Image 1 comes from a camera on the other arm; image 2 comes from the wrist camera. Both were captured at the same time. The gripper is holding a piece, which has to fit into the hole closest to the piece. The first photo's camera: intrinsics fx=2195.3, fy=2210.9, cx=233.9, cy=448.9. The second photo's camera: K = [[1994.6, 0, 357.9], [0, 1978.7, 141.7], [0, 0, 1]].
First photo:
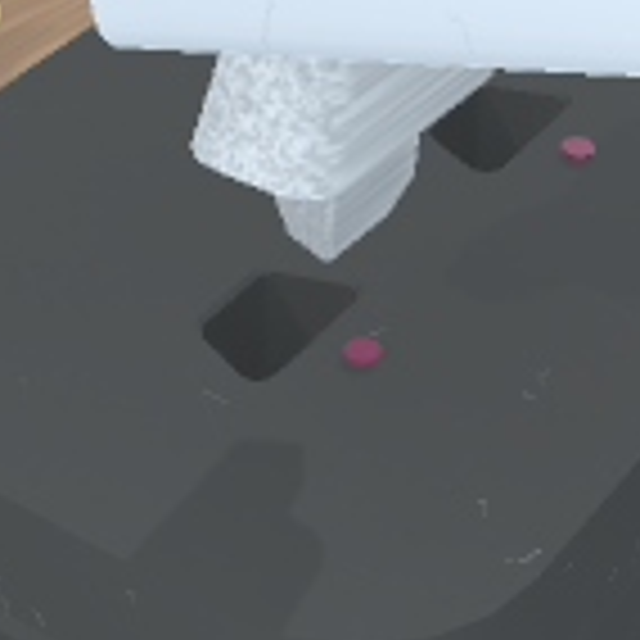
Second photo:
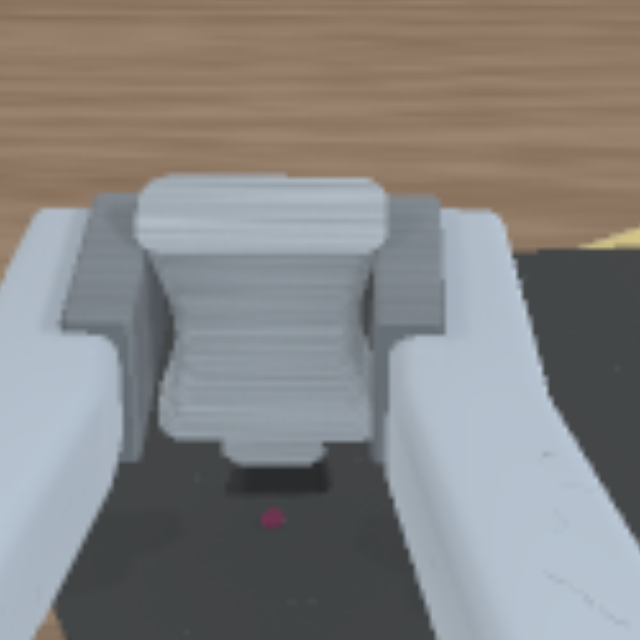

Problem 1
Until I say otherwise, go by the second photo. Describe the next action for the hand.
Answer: Swing the piece's back end 6° to the left and 2° further from the camera, pivoting on its lower end. Turn it 2° clockwise, as seen from its back end. Move the piece 3.3 mm further from the camera. Then slide it straight in.
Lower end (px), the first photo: (334, 225)
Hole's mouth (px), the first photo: (272, 314)
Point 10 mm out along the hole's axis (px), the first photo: (276, 164)
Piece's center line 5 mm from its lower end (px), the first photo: (344, 142)
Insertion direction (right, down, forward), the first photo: [-0.01, 0.74, 0.67]
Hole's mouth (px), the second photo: (278, 467)
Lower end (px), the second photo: (275, 450)
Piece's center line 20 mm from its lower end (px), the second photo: (267, 308)
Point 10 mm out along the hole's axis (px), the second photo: (263, 402)
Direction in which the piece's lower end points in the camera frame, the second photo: [0.00, 0.71, 0.71]
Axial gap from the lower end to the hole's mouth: 6.9 mm
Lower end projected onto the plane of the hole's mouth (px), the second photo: (285, 495)
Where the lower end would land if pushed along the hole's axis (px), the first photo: (329, 326)

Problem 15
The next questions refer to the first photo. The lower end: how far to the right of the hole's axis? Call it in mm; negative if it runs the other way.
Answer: 3.2

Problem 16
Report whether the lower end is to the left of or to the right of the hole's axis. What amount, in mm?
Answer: 3.2 mm right
